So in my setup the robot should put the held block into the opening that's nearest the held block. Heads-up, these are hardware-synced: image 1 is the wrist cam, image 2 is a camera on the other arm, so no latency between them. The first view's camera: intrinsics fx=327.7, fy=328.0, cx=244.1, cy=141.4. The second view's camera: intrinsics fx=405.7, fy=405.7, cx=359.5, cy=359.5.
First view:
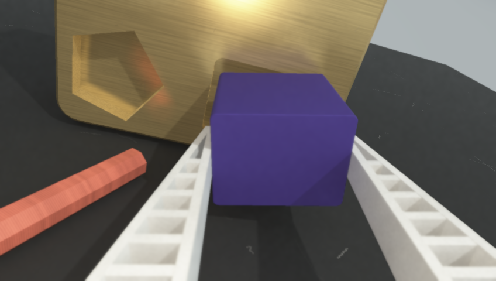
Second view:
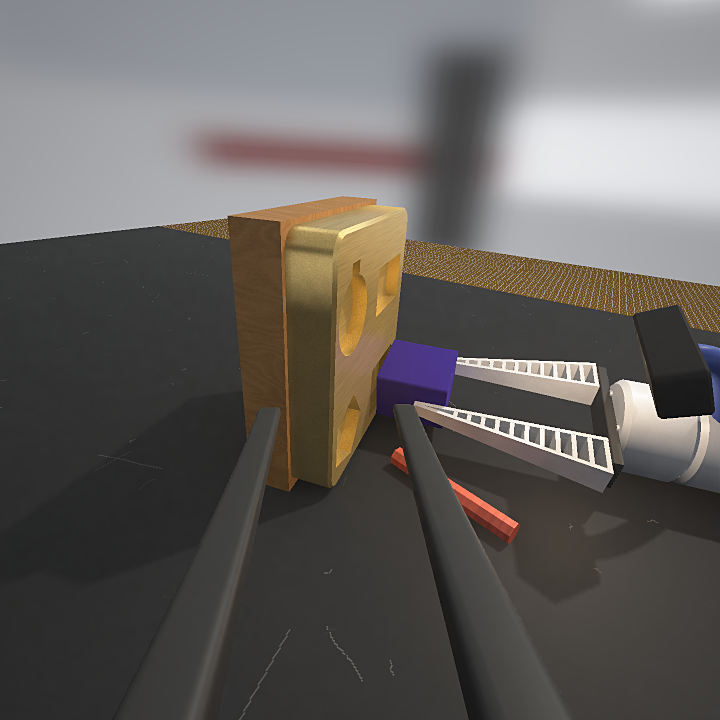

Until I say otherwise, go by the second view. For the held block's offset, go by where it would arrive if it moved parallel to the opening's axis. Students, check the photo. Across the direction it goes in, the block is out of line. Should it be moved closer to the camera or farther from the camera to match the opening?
Closer
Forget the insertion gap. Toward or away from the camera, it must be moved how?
Toward the camera
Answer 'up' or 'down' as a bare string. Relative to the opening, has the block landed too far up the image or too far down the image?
up
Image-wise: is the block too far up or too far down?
Too far up
